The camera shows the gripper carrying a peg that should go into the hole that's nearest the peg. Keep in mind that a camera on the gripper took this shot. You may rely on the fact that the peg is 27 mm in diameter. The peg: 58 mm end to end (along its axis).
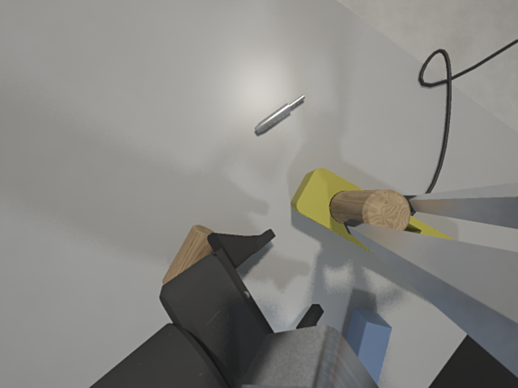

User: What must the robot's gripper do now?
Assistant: It's lined up and straight, so push it straight in.
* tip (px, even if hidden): (345, 207)
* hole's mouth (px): (345, 207)
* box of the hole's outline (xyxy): [329, 190, 362, 223]
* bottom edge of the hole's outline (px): (343, 223)
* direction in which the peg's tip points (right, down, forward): [0.00, 0.00, 1.00]
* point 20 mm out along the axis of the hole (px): (356, 209)
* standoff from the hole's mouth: 0.1 mm
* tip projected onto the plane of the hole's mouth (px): (345, 207)
